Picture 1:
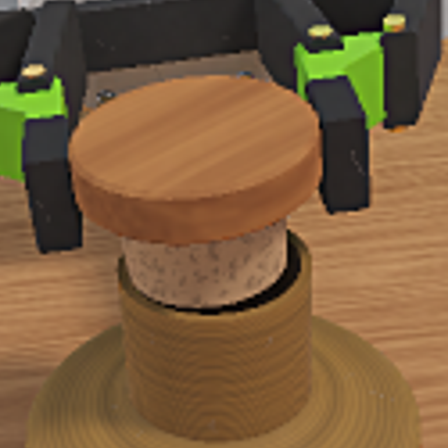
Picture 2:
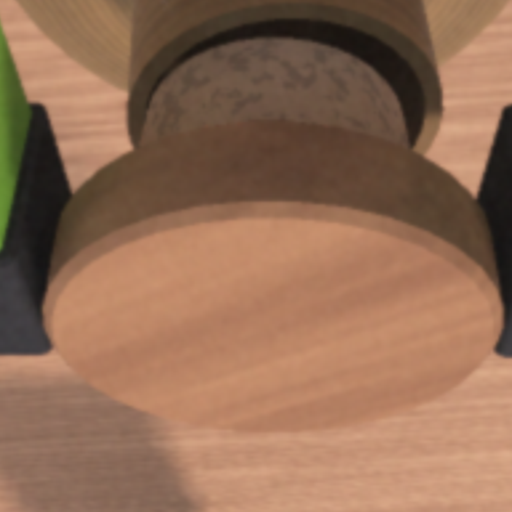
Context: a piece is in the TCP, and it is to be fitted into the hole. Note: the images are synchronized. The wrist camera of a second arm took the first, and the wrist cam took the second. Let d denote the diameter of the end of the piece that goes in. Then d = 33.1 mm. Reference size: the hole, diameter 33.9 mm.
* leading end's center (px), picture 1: [207, 261]
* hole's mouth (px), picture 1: [214, 263]
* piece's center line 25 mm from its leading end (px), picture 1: [194, 148]
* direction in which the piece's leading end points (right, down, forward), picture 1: [0.12, 0.84, 0.52]
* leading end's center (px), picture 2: [274, 135]
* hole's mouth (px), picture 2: [285, 126]
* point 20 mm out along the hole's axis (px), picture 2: [295, 264]
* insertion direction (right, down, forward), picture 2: [-0.05, -0.83, 0.56]
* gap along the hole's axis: 1.0 mm
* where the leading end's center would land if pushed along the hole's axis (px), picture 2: [274, 128]
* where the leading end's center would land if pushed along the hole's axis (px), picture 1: [207, 265]

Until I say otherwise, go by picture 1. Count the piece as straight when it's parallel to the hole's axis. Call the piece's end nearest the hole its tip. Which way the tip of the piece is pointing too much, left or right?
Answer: It points too much to the right.

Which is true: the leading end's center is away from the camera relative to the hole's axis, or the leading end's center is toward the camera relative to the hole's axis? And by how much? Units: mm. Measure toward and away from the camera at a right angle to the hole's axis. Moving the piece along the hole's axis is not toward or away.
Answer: toward, 0.4 mm

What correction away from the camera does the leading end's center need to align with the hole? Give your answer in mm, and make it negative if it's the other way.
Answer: +0.4

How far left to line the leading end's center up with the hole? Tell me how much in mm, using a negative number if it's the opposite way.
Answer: -1.3

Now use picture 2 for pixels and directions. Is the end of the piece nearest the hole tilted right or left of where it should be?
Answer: right

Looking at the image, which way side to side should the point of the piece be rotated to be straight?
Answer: Left
